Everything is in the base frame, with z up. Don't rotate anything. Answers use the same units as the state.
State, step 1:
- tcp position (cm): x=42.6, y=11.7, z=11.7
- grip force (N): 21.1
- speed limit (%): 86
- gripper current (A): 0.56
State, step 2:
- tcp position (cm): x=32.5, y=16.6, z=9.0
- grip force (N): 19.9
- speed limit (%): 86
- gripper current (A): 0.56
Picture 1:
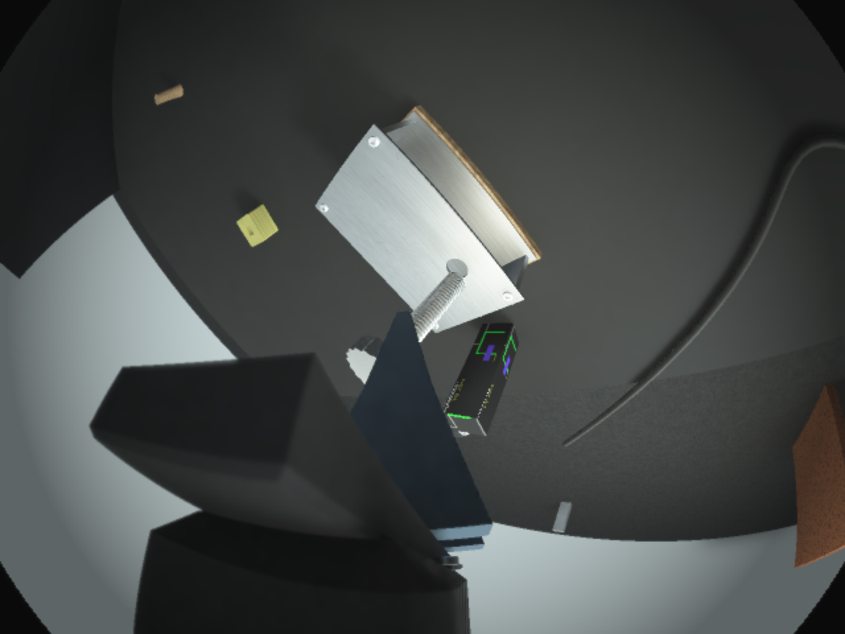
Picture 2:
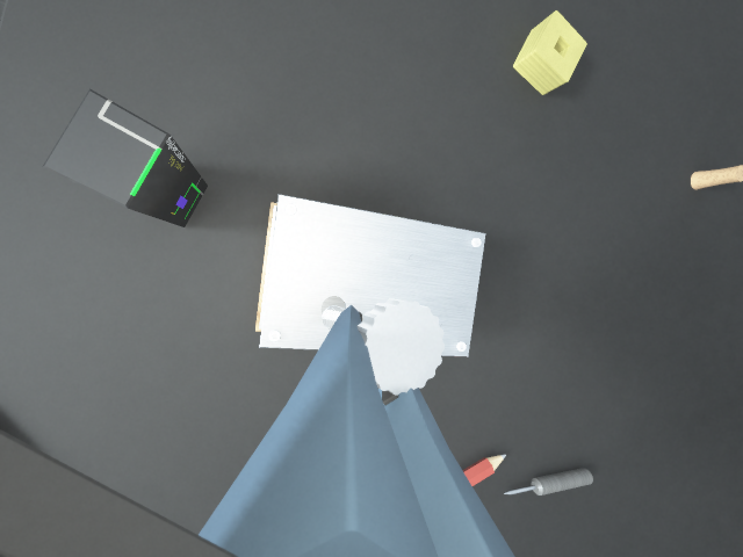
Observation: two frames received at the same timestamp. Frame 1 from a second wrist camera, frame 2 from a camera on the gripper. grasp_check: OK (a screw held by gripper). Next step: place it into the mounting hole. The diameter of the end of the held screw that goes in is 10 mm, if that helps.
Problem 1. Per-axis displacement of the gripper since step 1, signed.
x=-10.1, y=4.9, z=-2.7
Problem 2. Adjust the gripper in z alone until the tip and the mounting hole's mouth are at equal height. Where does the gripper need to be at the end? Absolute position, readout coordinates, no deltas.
x=32.5, y=16.6, z=8.1
